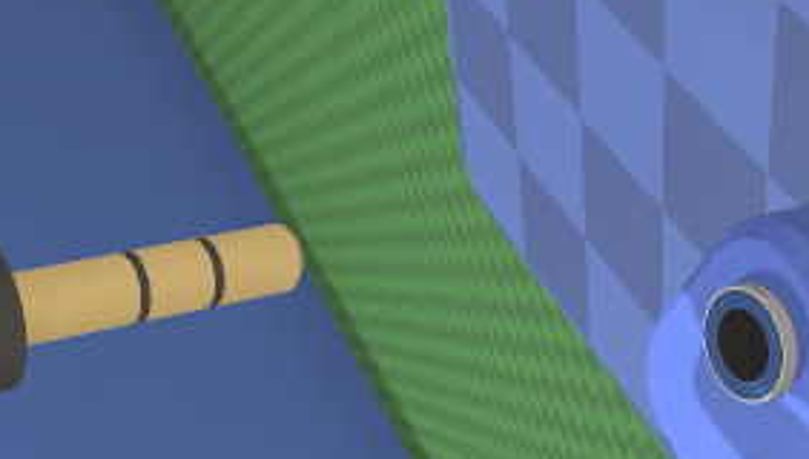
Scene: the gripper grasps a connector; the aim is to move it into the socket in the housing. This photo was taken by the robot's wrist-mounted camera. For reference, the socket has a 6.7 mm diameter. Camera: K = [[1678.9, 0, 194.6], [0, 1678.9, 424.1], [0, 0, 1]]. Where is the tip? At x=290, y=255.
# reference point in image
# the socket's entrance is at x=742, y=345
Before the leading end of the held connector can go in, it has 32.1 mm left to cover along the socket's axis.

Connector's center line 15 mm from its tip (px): x=148, y=283
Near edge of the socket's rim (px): x=767, y=341
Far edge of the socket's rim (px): x=719, y=348
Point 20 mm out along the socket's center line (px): x=554, y=393
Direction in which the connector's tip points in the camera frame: [0.87, -0.21, 0.45]
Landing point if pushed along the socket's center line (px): x=577, y=195

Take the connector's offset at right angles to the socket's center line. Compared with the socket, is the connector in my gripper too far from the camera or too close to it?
It's too far from the camera.

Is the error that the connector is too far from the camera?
Yes

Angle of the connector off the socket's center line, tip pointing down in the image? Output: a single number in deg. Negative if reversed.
+0.1

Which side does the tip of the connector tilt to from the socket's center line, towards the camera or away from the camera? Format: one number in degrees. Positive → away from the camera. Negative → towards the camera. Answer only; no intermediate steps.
+7.1

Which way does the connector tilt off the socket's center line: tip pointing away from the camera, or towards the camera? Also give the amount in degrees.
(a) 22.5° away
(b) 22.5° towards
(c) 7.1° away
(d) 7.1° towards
c
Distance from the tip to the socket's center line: 26.3 mm
